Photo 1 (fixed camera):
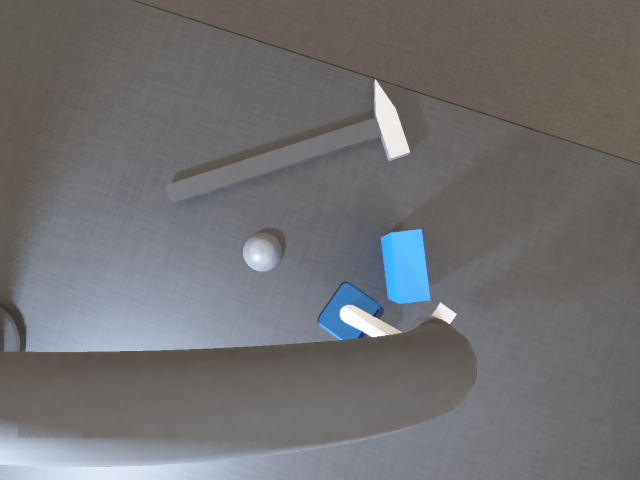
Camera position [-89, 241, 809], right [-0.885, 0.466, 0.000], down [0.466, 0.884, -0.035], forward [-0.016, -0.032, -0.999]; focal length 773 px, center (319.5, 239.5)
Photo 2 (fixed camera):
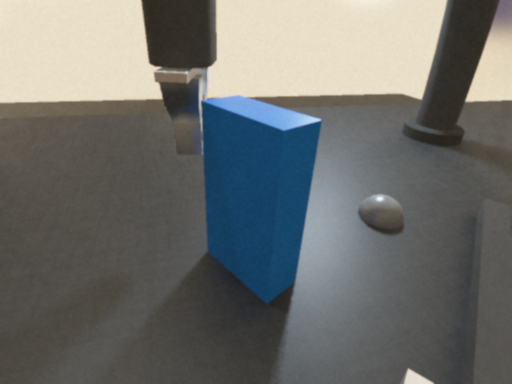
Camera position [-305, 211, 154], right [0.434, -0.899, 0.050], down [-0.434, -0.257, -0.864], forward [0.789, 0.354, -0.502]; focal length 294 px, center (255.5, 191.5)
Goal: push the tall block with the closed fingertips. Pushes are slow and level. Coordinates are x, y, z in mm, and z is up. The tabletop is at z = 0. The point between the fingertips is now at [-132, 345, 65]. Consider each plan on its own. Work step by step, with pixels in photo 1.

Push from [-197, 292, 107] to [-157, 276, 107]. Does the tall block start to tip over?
Center of mass: [403, 266]
Path: [452, 261] to [404, 266]
The push is 107 mm up, and the edge of the base is 14 mm past the center of mass.
Tipping takes table friction over about 0.1, and most tables have more.
Answer: Yes

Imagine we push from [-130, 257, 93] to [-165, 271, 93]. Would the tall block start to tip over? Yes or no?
Center of mass: [403, 266]
Path: [367, 262] to [408, 257]
The push is 93 mm up, and the edge of the base is 15 mm past the center of mass.
Tipping takes table friction over about 0.2, and most tables have more.
Answer: Yes
